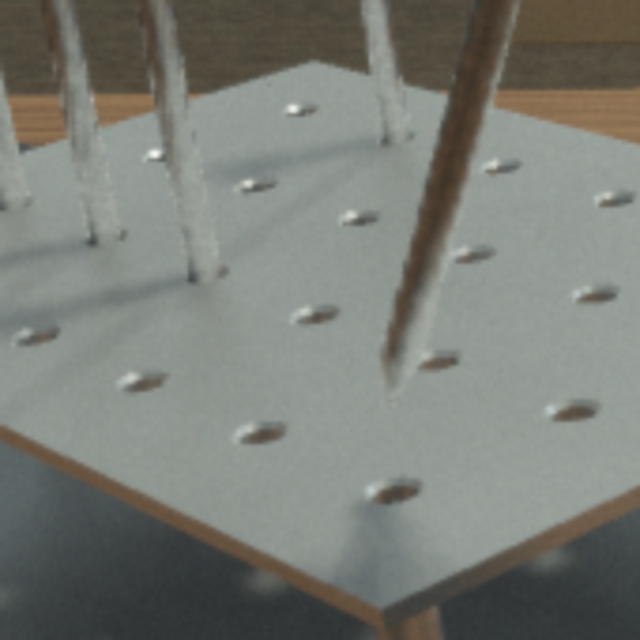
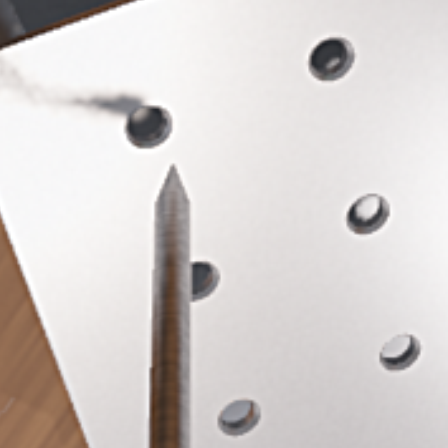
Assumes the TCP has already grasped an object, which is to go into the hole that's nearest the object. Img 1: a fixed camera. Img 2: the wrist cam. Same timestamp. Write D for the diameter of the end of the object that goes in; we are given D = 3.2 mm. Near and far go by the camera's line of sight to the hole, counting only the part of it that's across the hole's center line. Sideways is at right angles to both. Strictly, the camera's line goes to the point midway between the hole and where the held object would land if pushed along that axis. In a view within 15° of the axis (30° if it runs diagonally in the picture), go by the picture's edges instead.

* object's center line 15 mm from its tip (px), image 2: (171, 297)
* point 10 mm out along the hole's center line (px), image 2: (178, 178)
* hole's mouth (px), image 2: (148, 127)
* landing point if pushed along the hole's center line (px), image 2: (153, 131)
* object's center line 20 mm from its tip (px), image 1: (447, 182)
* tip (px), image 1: (385, 408)
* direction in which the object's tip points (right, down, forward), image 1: [-0.30, 0.82, 0.48]
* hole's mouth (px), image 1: (393, 490)
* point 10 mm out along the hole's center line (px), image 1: (374, 372)
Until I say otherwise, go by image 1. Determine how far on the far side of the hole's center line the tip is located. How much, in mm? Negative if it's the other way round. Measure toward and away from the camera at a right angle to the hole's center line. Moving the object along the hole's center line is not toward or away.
0.6
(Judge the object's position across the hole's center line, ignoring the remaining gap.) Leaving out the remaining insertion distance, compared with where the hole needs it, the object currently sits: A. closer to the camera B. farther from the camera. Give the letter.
B
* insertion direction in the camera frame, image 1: [0.08, 0.90, 0.42]
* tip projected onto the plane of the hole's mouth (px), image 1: (398, 486)
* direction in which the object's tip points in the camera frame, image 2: [0.01, -0.66, 0.76]
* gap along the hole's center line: 6.6 mm
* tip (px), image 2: (173, 165)
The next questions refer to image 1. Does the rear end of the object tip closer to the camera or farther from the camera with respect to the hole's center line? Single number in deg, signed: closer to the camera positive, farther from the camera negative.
10
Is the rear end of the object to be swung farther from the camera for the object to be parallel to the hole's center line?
yes
